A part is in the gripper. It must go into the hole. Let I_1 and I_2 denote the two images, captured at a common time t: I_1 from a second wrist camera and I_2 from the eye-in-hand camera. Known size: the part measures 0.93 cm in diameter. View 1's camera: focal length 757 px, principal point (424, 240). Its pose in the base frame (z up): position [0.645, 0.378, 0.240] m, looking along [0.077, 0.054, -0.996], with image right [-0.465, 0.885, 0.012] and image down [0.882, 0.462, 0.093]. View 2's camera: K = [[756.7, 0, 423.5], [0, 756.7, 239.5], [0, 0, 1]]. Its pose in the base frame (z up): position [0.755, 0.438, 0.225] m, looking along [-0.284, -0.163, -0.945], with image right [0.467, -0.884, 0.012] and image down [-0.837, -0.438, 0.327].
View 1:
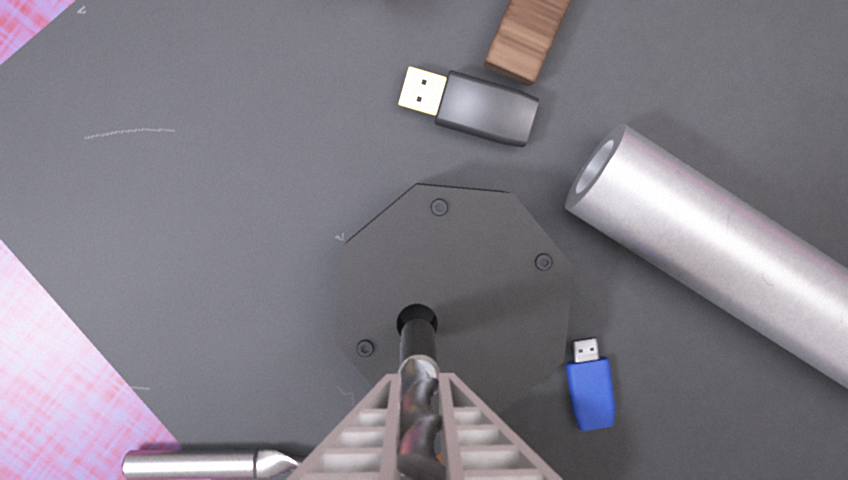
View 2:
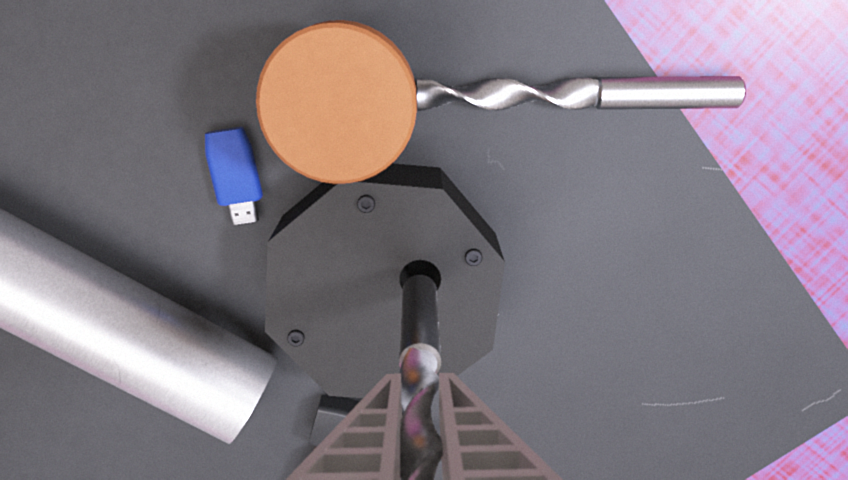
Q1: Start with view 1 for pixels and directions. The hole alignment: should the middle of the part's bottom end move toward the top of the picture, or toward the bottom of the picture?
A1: up
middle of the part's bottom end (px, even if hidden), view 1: (418, 334)
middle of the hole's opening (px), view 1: (417, 324)
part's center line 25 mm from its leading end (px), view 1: (418, 357)
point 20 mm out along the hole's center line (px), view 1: (417, 339)
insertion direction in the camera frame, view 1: [-0.01, -0.09, 1.00]
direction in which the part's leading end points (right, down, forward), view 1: [-0.01, -0.09, 1.00]
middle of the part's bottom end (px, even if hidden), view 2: (419, 289)
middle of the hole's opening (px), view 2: (420, 279)
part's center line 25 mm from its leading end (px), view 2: (419, 330)
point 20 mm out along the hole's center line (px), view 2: (420, 308)
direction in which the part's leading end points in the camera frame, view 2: [-0.01, -0.33, 0.94]
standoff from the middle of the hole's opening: 0.97 cm
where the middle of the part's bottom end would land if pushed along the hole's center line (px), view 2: (419, 276)
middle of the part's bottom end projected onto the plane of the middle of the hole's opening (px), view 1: (418, 327)
